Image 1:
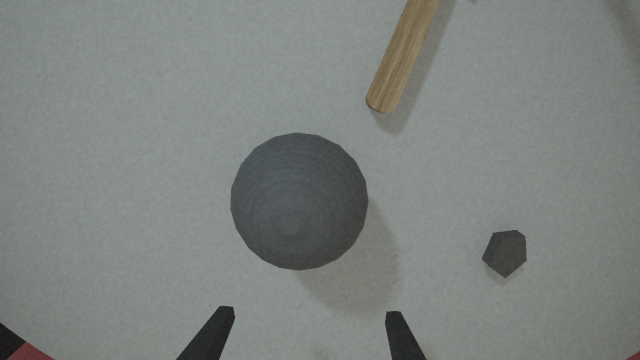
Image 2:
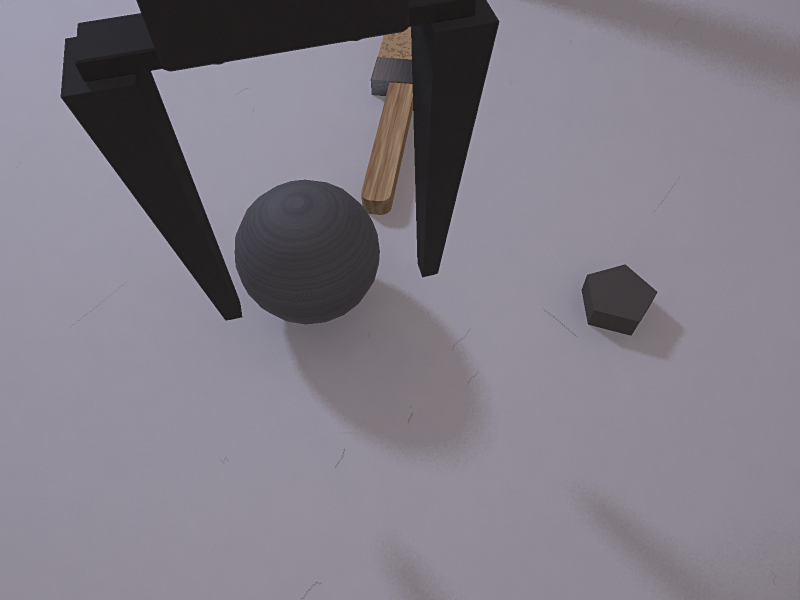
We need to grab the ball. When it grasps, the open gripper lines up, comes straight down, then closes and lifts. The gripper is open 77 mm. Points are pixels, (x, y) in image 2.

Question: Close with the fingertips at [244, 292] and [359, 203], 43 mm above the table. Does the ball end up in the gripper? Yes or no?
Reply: Yes
